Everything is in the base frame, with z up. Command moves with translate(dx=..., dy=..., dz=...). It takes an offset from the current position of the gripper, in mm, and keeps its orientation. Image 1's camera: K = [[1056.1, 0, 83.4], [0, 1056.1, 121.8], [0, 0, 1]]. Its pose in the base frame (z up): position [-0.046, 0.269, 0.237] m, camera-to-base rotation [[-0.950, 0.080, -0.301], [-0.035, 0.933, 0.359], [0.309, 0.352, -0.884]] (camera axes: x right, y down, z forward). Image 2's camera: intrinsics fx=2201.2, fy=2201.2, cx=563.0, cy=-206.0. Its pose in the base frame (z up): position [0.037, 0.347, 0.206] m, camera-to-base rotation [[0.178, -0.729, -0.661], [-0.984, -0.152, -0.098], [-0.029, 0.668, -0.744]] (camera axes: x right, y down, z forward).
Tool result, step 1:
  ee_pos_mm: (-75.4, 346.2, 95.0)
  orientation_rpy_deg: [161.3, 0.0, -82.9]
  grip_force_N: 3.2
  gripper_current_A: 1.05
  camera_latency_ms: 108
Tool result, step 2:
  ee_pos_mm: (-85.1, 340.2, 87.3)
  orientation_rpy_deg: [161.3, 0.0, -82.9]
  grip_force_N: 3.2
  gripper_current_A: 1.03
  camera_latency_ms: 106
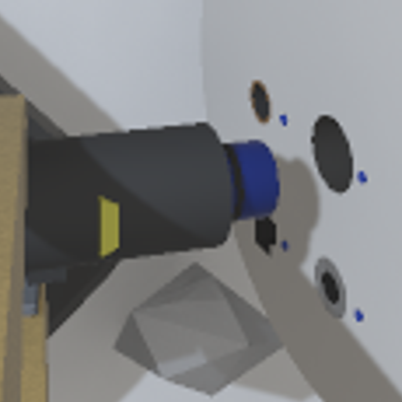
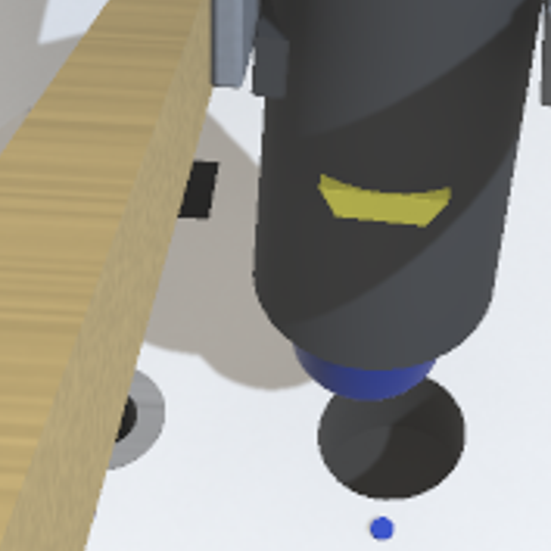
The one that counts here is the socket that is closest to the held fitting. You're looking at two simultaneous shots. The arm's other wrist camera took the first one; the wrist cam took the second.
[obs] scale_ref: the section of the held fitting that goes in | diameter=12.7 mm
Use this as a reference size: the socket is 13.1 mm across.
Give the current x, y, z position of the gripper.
(-85.1, 340.2, 87.3)

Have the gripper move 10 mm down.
translate(dx=0.0, dy=0.0, dz=-10.0)

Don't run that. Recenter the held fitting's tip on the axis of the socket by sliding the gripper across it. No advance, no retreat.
translate(dx=0.3, dy=-2.4, dz=1.6)

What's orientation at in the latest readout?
[161.3, 0.0, -82.9]
